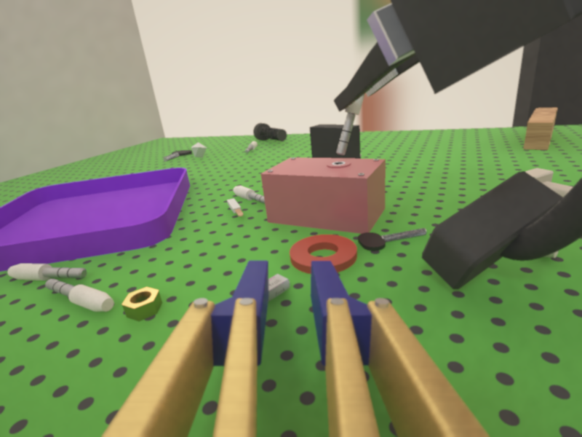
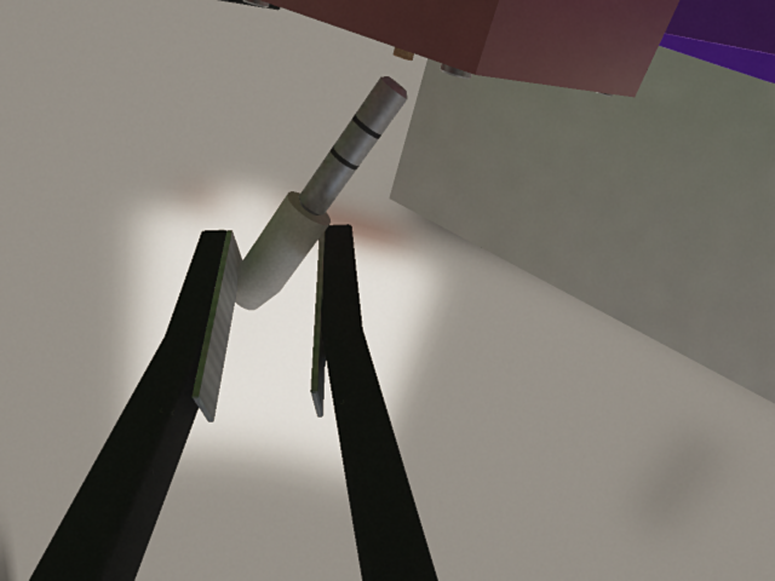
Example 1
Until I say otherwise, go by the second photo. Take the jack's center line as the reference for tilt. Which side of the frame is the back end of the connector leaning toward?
Left

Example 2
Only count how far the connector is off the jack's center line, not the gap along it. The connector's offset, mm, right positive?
-1 mm

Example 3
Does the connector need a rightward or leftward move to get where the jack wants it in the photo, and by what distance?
Rightward, 1 mm
